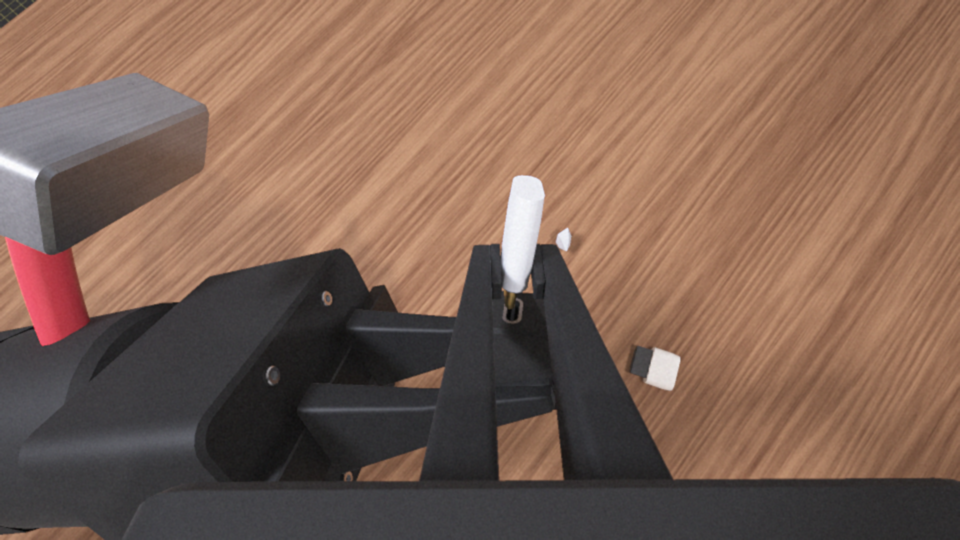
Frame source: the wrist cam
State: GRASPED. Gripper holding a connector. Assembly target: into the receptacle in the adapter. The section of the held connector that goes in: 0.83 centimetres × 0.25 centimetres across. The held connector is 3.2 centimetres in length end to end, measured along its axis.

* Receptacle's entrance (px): (513, 310)
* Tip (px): (509, 299)
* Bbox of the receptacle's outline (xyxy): [505, 299, 519, 321]
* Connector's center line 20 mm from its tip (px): (520, 232)
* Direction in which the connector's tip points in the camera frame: [-0.10, 0.81, 0.57]
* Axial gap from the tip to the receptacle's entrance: 2 mm
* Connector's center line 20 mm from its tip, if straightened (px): (511, 231)
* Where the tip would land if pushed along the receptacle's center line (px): (508, 306)

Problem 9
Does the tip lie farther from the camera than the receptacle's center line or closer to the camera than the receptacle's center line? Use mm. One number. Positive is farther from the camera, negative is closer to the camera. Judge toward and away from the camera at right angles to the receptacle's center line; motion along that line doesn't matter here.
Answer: +2

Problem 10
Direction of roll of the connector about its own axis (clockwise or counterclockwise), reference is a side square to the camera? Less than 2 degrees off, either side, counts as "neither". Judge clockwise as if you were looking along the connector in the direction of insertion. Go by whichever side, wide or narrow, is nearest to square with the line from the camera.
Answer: Counterclockwise

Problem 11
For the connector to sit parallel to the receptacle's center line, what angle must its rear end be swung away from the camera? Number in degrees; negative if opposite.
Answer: +1.5

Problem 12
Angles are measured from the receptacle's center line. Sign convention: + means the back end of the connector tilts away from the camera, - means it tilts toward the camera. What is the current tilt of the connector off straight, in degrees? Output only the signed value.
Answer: -1.5

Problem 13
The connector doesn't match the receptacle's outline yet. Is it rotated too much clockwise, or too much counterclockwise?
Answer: It's rotated too much counterclockwise.

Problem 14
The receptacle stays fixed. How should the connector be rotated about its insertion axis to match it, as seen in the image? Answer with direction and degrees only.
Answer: clockwise 8.6 degrees
